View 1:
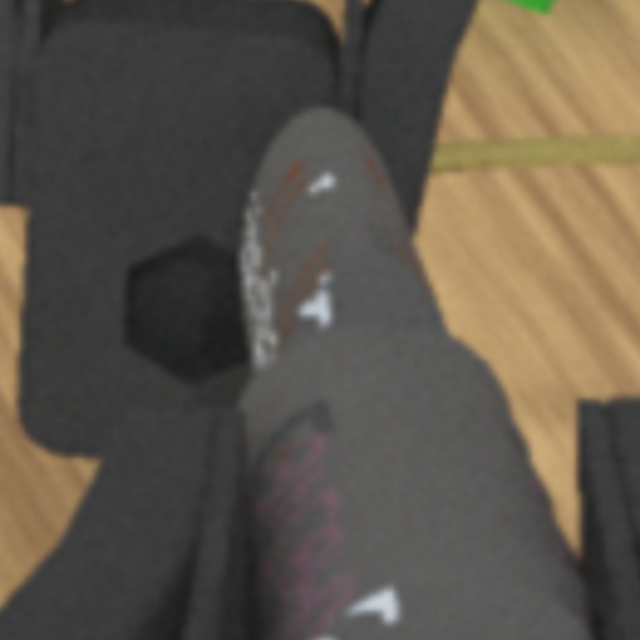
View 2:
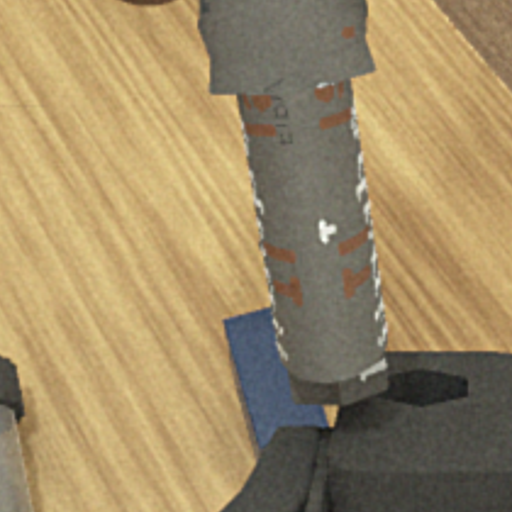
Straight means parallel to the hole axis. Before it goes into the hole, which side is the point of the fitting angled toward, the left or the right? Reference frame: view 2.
It's angled toward the right.
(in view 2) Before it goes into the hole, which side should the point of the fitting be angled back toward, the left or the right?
It should be angled back toward the left.
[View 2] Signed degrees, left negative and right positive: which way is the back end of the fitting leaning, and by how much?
-7°
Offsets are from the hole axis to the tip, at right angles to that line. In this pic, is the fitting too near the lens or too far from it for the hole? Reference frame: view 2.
Too near
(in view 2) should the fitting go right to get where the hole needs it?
yes
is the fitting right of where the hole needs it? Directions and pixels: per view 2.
no
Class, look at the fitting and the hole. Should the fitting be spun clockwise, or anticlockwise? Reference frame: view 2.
clockwise
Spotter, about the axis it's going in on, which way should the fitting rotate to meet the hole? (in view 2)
Clockwise
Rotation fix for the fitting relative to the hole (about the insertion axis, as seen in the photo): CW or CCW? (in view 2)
CW
